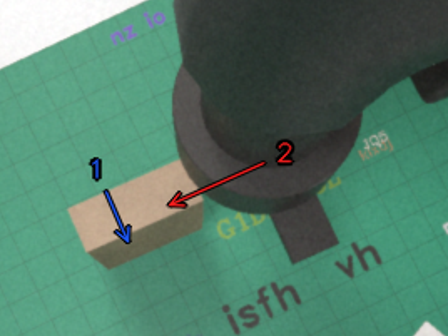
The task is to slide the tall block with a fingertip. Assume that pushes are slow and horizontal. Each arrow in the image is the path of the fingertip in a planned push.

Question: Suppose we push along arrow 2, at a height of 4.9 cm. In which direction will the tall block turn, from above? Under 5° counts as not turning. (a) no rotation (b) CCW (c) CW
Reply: a
